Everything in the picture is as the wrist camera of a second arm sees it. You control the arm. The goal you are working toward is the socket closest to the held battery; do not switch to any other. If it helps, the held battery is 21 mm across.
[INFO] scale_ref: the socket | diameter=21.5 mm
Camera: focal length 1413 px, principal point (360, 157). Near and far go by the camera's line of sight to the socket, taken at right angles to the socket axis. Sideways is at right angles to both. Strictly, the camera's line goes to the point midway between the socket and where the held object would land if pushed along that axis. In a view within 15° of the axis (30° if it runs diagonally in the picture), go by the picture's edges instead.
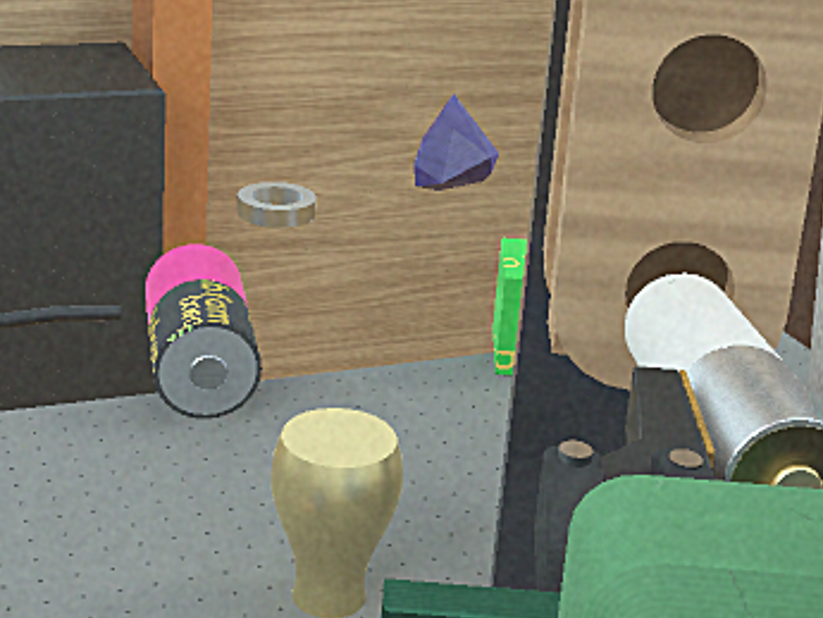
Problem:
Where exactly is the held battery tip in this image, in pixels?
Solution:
(679, 325)
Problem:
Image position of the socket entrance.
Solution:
(679, 291)
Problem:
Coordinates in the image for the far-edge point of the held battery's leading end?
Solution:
(697, 373)
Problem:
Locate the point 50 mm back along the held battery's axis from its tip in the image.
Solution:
(755, 431)
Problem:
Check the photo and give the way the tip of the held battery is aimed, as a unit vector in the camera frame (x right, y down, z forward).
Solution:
[-0.02, -0.21, 0.98]
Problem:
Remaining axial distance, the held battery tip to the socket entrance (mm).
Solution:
13 mm
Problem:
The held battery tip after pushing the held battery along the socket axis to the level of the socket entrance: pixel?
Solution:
(668, 297)
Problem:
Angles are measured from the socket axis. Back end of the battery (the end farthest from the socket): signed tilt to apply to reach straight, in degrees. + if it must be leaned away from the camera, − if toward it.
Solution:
4°
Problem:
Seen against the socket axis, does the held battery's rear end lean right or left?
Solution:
right
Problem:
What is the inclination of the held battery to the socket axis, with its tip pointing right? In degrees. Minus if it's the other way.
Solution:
-6
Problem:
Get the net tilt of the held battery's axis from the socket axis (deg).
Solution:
7 degrees
